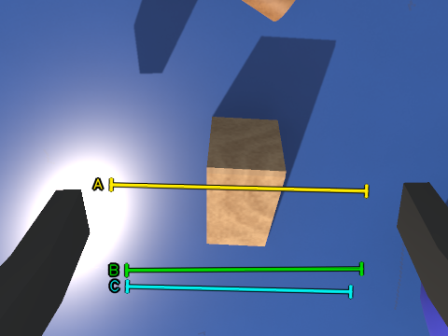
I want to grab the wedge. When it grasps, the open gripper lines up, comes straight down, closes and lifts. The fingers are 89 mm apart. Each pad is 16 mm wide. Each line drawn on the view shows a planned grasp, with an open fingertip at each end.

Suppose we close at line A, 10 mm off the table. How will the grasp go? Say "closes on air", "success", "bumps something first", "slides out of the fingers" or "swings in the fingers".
success
